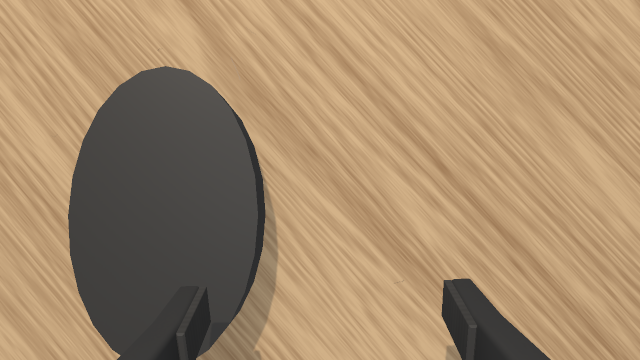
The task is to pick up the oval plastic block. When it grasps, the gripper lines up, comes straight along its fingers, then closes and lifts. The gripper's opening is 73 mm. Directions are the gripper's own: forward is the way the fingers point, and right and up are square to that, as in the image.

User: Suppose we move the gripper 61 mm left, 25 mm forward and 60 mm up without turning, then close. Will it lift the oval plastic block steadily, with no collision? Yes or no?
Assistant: No

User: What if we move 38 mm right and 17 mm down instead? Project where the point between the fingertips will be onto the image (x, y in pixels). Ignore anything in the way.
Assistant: [443, 342]

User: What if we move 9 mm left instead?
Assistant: [295, 301]
